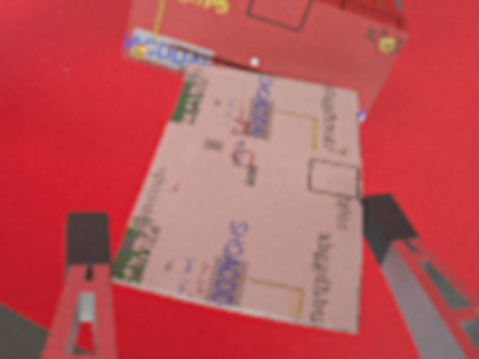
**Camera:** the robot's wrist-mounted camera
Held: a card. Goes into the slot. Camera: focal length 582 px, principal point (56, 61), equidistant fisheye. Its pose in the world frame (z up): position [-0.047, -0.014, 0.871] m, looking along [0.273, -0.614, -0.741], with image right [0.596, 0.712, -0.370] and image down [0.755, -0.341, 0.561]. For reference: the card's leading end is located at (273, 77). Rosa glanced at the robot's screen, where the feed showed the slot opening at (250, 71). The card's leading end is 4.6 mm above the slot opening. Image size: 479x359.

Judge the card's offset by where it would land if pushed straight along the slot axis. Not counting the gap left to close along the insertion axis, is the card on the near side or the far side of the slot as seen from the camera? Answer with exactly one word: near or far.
near

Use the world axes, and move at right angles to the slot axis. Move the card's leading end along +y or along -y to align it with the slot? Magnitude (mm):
-y, 7.7 mm

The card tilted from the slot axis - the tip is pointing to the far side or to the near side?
far side

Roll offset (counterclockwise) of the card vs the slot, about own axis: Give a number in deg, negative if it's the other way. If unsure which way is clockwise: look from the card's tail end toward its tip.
9

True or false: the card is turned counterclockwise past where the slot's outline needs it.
True

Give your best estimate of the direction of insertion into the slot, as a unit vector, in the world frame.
[0.00, 0.00, -1.00]

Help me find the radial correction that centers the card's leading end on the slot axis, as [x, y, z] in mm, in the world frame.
[-2.4, -7.7, 0.0]

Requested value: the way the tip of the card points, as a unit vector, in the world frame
[0.04, -0.03, -1.00]

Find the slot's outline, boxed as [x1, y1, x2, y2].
[170, 43, 329, 99]

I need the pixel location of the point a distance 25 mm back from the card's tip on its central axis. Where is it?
(267, 126)

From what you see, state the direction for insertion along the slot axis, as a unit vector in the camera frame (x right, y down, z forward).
[0.37, -0.56, 0.74]

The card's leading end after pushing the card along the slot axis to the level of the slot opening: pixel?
(275, 69)

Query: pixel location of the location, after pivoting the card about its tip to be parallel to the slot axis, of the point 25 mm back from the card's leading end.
(266, 130)
